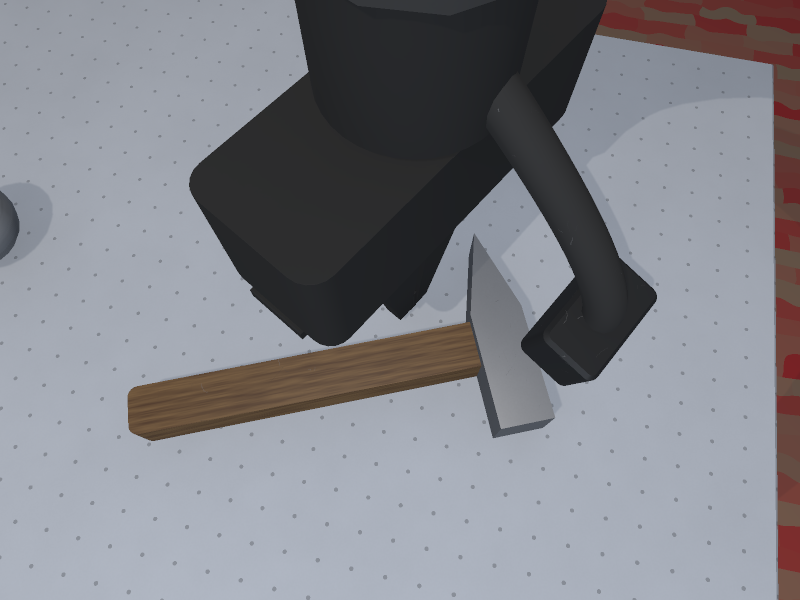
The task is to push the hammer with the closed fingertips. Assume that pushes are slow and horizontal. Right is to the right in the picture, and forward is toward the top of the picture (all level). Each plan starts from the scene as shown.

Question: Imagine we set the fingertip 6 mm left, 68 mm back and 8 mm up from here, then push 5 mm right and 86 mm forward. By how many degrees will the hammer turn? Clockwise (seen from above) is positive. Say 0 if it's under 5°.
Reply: 64

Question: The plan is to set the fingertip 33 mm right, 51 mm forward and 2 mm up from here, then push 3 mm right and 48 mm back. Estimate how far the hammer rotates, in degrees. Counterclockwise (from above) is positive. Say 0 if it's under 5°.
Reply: 0

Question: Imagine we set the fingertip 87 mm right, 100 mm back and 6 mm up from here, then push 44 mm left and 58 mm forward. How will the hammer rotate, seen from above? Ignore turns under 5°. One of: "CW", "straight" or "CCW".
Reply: straight

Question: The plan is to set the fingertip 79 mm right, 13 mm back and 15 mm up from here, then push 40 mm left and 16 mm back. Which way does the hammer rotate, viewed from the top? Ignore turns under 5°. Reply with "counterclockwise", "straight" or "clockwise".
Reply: straight
